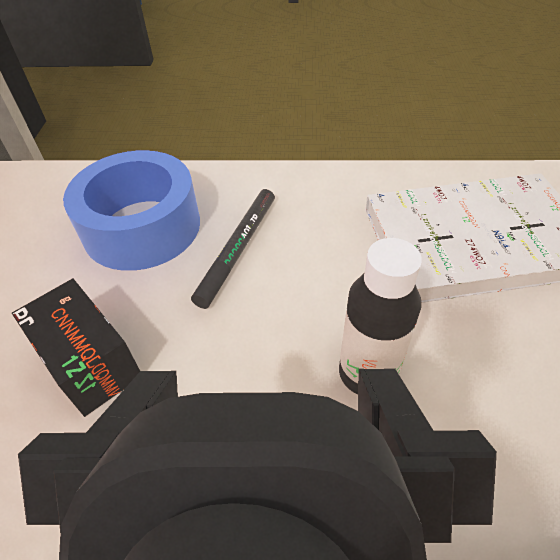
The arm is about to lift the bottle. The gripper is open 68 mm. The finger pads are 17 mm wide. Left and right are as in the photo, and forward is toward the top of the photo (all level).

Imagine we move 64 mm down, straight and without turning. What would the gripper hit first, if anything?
Nothing

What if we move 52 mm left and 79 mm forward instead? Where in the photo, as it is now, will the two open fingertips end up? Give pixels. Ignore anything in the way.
(96, 245) and (233, 243)

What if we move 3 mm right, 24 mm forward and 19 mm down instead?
(199, 359) and (353, 358)

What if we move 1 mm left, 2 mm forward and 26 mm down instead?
(187, 414) and (348, 413)
